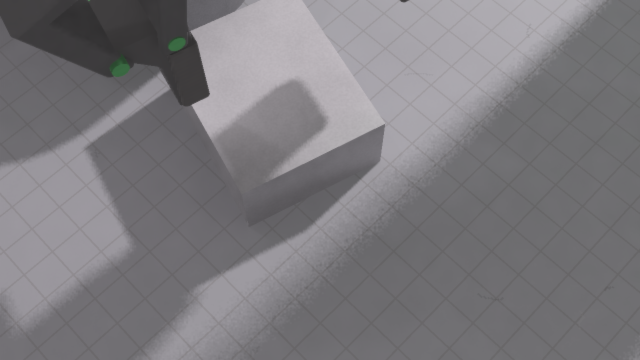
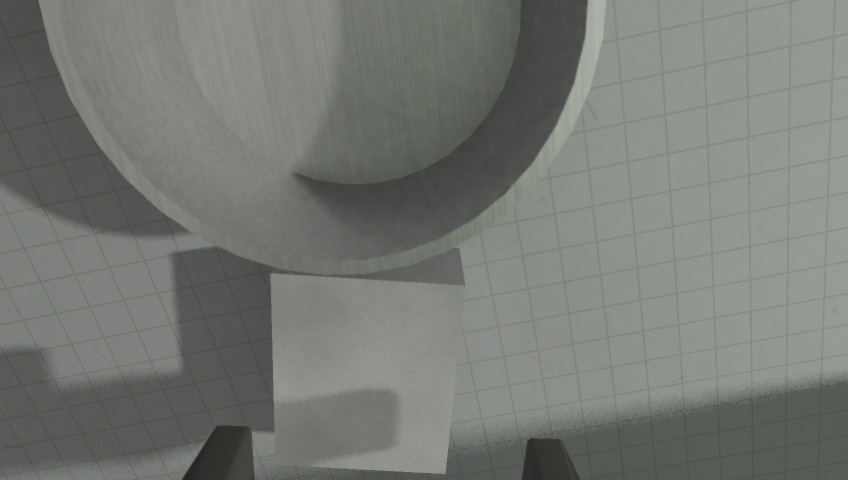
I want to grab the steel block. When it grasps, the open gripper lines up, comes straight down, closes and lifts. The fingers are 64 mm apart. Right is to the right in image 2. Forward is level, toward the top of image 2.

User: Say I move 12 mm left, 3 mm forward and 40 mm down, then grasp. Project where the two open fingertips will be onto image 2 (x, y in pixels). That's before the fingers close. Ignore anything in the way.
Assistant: [250, 358] and [463, 367]

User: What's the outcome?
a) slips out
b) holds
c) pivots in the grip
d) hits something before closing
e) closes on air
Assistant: b
